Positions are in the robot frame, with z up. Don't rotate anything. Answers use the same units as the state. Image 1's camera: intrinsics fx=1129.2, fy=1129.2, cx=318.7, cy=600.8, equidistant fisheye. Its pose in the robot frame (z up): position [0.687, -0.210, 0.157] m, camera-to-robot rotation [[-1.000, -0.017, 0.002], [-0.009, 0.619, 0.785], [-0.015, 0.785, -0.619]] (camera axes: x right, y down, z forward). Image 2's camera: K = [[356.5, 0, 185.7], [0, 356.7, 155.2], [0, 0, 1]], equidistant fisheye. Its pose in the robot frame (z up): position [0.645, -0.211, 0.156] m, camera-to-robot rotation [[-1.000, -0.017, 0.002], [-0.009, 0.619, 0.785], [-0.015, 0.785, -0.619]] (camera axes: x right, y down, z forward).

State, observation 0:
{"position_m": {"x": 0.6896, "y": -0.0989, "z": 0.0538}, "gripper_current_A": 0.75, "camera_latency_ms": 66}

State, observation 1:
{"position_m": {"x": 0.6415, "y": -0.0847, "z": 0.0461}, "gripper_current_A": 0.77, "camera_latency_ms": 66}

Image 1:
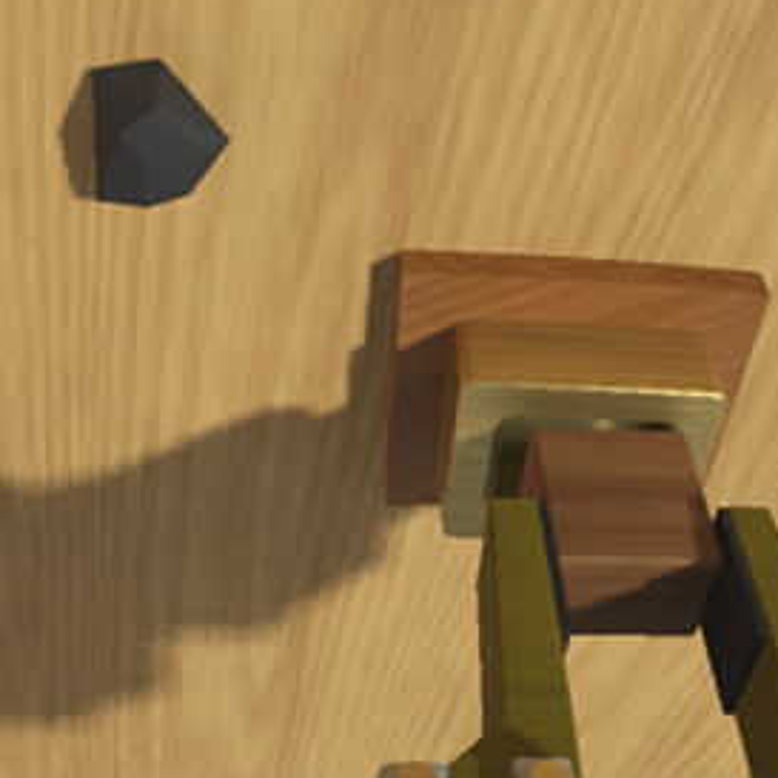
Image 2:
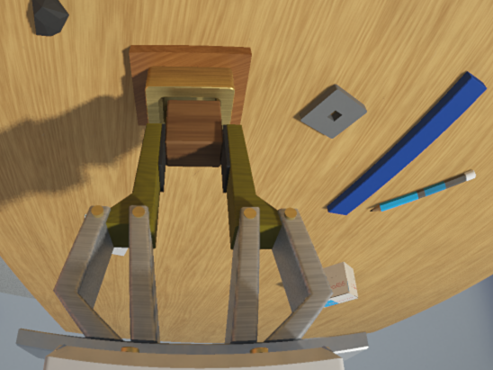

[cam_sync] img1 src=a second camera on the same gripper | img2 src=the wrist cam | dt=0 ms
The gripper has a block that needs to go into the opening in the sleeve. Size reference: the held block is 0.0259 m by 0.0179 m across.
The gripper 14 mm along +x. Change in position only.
{"x": 0.0140, "y": 0.0000, "z": 0.0000}

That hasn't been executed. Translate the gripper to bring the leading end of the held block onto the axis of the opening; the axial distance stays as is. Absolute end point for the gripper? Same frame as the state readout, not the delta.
{"x": 0.6437, "y": -0.0808, "z": 0.0461}
